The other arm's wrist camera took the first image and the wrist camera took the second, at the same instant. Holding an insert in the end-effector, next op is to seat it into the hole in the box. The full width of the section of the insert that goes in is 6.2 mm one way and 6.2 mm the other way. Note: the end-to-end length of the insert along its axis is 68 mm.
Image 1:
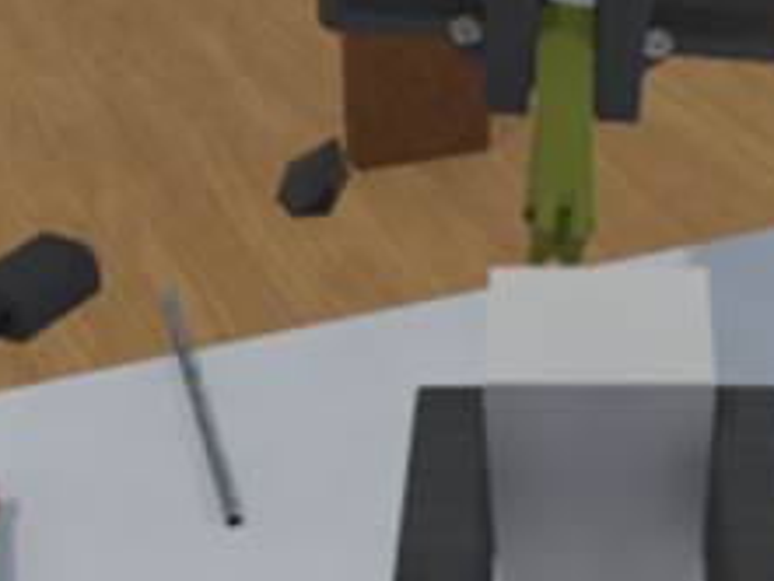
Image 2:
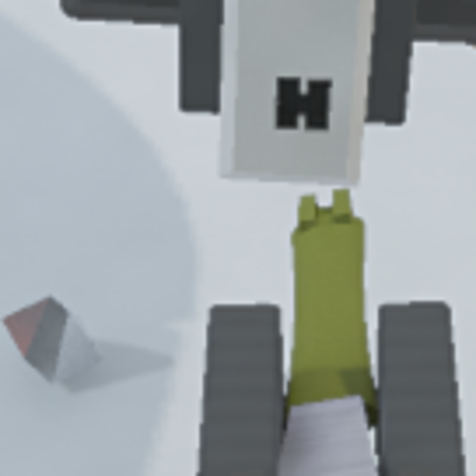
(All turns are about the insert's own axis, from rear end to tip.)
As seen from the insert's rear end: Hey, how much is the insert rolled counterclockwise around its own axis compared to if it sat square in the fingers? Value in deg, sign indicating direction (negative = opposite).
10
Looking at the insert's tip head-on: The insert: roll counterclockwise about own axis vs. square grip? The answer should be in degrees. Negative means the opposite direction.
-10
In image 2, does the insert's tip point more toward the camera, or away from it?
away
